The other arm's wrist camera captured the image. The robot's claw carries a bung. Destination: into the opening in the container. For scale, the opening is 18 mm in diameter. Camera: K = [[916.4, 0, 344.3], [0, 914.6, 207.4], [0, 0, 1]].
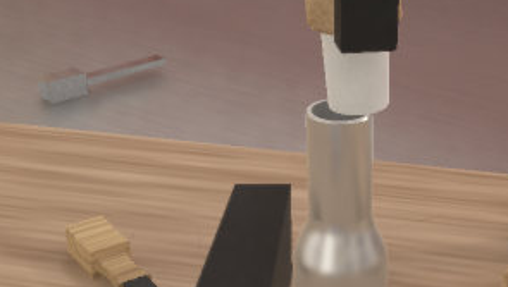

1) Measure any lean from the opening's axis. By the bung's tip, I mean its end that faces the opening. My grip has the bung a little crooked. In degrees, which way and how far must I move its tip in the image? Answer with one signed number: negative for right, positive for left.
3°

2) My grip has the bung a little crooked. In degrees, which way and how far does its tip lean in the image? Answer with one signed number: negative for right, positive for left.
-3°

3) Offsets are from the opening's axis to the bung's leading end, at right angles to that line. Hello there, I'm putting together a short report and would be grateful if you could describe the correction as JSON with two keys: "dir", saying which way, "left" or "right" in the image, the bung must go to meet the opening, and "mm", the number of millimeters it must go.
{"dir": "left", "mm": 5.4}

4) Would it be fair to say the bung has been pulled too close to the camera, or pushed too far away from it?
pulled
